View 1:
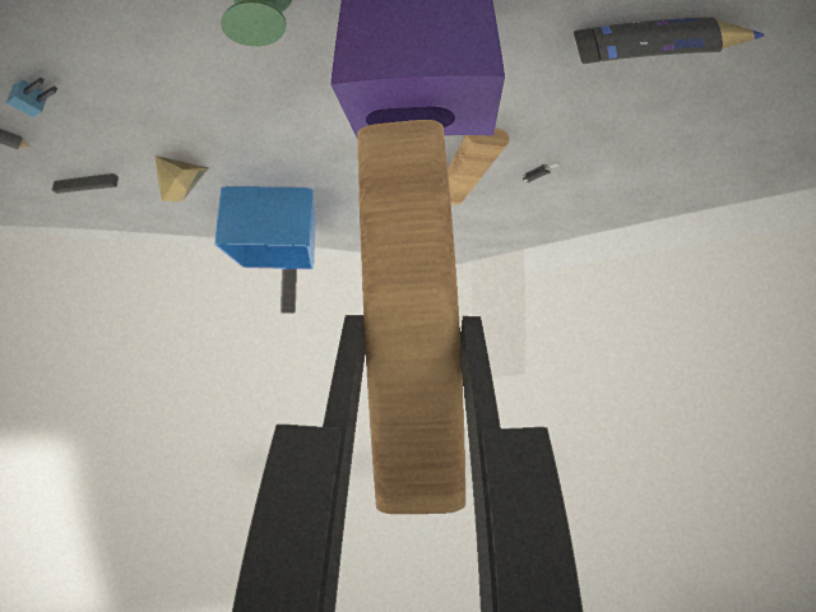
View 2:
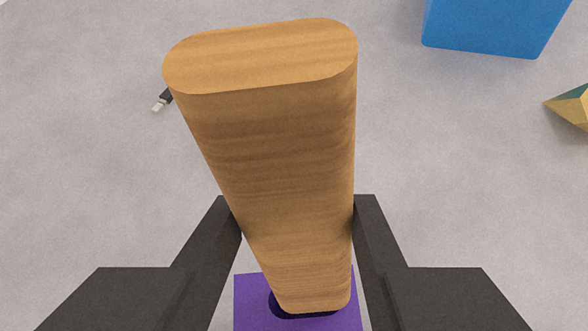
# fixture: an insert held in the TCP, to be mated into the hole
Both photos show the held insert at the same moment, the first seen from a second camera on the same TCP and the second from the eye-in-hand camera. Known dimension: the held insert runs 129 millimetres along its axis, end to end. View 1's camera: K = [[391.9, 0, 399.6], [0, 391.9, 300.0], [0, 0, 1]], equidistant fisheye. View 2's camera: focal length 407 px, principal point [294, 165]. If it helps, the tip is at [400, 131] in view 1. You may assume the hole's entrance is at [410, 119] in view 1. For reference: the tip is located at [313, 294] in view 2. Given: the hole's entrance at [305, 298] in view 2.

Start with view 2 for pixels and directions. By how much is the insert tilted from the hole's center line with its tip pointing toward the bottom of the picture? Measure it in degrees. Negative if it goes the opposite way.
1
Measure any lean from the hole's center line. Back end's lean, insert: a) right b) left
b
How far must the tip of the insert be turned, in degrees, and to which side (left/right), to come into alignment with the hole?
4 degrees, left
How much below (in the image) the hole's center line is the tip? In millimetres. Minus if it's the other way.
0
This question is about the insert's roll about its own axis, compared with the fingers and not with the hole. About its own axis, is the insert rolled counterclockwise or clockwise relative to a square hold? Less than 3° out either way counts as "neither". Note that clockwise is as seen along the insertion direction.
counterclockwise
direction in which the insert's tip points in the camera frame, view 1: [-0.05, -1.00, 0.08]
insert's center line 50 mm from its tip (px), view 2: [303, 249]
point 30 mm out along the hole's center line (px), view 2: [303, 276]
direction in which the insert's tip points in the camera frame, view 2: [0.11, 0.55, 0.83]
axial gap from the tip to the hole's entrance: 5 mm
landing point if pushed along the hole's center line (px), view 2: [313, 297]
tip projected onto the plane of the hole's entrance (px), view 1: [400, 119]
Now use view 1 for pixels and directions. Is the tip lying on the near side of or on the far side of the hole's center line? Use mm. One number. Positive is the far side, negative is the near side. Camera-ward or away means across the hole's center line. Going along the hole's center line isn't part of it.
1
